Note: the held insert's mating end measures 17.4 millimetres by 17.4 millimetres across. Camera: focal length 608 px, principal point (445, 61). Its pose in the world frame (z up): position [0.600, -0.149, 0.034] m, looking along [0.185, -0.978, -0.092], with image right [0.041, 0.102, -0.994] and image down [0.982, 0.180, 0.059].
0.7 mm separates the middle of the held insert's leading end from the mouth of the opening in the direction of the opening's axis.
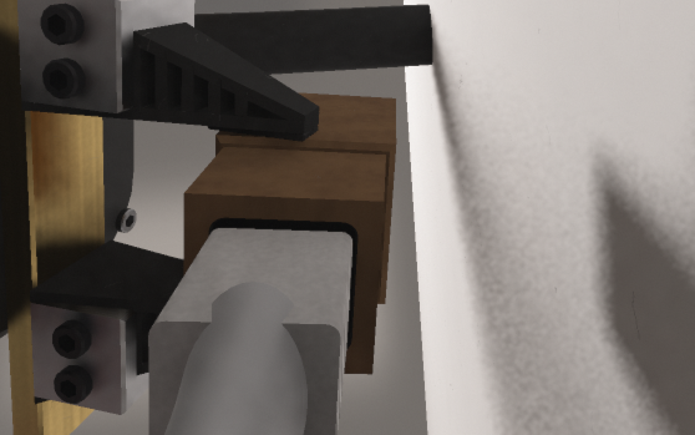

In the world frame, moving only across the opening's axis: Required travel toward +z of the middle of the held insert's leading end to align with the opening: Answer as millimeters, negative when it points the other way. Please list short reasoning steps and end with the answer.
Move to the right ≈ 0.0 mm, along [0.37, 0.02, -0.93]
Move away from the viewer ≈ 0.0 mm, along [0.93, -0.01, 0.37]
z: 0.0 × -0.93 + 0.0 × 0.37 = 0.0 mm
=> 0.0
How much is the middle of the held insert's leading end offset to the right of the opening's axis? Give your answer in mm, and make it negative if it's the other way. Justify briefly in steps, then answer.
Leading end at (281, 290), opening at (282, 287)
Gap along the axis ≈ 0.7 mm
Pushed straight in, it lands at (282, 287)
Its miss has a component of 0.0 px to the left
Scale that way ≈ 7.89 px/mm
Offset = 0.0 / 7.89 = 0.0 mm
=> 0.0
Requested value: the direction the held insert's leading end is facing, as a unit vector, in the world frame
[0.00, -1.00, -0.01]
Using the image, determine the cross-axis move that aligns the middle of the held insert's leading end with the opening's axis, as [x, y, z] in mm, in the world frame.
[0.0, 0.0, 0.0]
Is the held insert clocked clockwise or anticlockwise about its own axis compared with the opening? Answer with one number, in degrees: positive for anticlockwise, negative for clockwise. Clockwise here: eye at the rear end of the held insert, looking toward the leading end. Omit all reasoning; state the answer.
0
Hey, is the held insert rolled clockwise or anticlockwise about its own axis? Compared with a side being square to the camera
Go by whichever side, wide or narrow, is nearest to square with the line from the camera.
Anticlockwise
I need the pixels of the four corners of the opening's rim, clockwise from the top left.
(211, 219), (356, 224), (349, 351), (209, 349)
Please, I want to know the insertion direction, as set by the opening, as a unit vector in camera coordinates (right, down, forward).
[-0.08, -0.18, 0.98]
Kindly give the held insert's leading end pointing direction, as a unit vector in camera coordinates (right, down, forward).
[-0.09, -0.18, 0.98]
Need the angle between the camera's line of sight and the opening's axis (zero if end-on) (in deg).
32 degrees
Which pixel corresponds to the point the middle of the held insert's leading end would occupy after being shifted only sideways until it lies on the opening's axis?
(281, 290)
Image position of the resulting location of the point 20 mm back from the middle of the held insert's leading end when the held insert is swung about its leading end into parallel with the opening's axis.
(242, 407)
